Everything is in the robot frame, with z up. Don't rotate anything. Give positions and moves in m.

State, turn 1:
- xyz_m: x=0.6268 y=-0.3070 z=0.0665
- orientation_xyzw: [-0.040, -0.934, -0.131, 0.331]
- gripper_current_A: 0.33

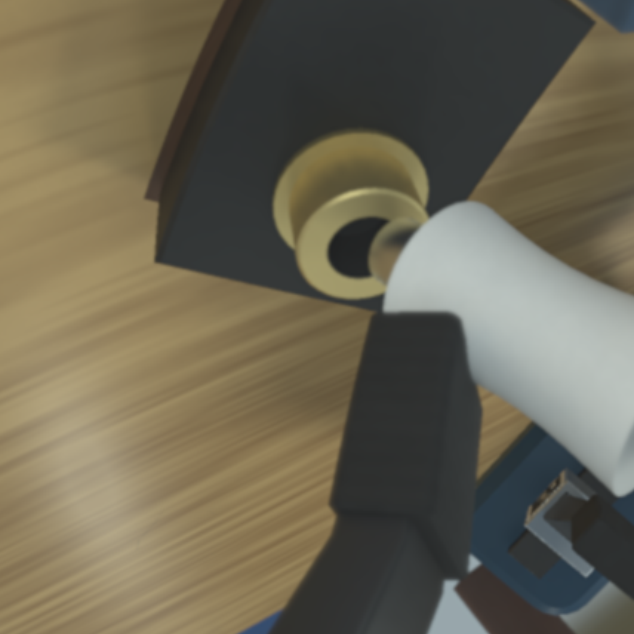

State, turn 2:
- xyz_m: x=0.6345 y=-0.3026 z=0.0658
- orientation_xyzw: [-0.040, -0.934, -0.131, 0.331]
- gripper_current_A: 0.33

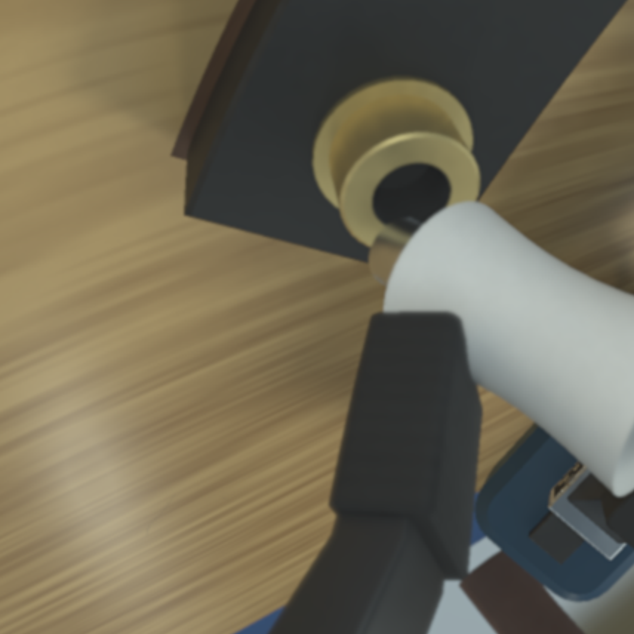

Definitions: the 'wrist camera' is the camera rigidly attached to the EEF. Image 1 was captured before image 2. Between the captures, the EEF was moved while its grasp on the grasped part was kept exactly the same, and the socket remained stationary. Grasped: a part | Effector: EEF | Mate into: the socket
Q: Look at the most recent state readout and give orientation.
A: [-0.040, -0.934, -0.131, 0.331]
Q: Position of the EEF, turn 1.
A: x=0.6268 y=-0.3070 z=0.0665
